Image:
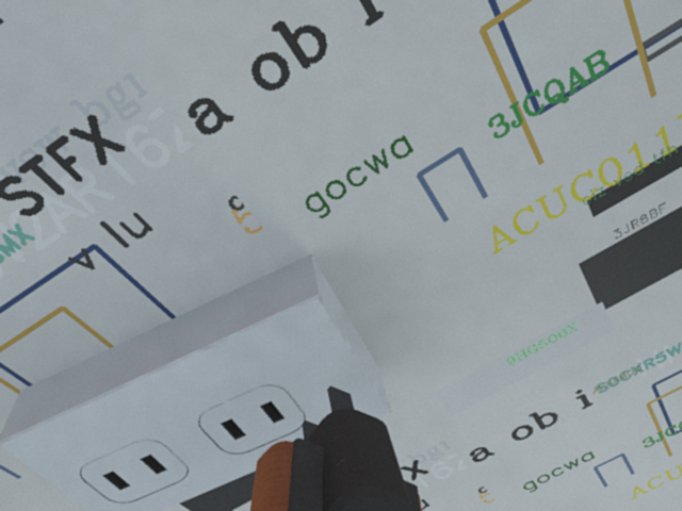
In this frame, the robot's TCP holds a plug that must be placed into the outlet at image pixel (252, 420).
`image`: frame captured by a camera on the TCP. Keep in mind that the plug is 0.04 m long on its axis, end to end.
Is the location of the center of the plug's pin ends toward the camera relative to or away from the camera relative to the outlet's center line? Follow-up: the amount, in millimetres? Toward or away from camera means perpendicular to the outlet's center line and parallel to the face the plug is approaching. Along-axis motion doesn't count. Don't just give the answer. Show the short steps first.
Tip at (325, 407), outlet at (252, 420)
Gap along the axis ≈ 10.1 mm
Pushed straight in, it lands at (321, 380)
Its miss has a component of 32.2 px toward the camera
Scale that way ≈ 2.49 px/mm
Offset = 32.2 / 2.49 = 12.9 mm
Final answer: toward, 12.9 mm
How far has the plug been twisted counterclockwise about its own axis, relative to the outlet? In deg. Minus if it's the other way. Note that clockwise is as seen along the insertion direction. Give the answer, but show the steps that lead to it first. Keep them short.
Across its tip, its midline runs from (315, 404) to (335, 411)
Matched to the outlet, that would run from (320, 400) to (330, 415)
So it's rolled about 32° counterclockwise
Final answer: 32
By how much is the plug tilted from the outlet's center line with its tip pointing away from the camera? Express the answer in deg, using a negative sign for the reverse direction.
6
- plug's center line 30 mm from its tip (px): (343, 503)
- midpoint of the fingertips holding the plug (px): (341, 478)
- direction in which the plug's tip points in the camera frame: [-0.16, -0.44, 0.88]
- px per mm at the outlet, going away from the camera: 2.4
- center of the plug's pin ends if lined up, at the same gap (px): (253, 449)
